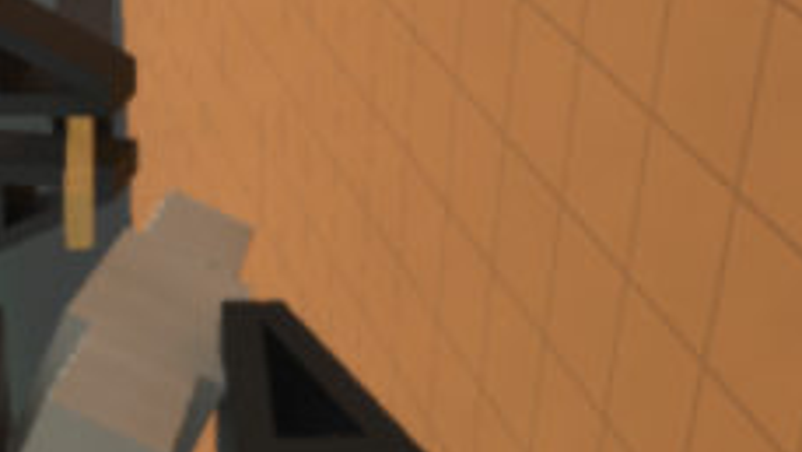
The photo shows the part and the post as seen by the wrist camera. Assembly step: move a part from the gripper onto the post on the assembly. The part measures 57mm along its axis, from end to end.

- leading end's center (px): [185, 264]
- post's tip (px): [78, 220]
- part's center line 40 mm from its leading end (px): [114, 415]
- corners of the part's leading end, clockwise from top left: [170, 185], [257, 227], [200, 341], [116, 301]
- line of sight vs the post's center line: 18°
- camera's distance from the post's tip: 17.7 cm
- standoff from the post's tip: 24 mm
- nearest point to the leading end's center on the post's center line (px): [75, 303]
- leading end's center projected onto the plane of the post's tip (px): [175, 185]

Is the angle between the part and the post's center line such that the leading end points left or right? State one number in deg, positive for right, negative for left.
10

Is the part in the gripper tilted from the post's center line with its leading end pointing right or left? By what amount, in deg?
right, 10°

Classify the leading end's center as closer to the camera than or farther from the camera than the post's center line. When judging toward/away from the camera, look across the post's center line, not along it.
closer

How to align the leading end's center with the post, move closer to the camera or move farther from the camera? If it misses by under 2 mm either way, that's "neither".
farther

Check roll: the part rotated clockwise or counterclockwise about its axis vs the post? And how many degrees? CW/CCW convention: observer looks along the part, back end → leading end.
clockwise, 25°

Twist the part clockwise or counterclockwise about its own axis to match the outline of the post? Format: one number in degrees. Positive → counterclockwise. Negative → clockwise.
25

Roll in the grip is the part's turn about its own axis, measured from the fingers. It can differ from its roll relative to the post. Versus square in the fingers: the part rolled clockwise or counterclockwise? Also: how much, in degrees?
clockwise, 25°

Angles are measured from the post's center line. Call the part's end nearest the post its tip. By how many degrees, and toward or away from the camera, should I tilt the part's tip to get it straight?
5 degrees, toward the camera.
